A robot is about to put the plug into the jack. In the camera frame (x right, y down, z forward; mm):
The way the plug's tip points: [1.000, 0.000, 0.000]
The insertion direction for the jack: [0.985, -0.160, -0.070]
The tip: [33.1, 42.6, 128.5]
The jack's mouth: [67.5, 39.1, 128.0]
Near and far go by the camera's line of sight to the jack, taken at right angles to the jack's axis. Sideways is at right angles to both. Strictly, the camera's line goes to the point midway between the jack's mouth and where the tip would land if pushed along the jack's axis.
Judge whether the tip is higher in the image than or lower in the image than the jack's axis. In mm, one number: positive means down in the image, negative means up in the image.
-1

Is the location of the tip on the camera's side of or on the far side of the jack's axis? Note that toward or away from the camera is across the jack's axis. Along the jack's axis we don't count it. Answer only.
Camera's side

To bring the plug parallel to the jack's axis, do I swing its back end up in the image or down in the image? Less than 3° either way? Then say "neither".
Down

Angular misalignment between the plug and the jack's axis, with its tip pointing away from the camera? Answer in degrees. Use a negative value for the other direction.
+7
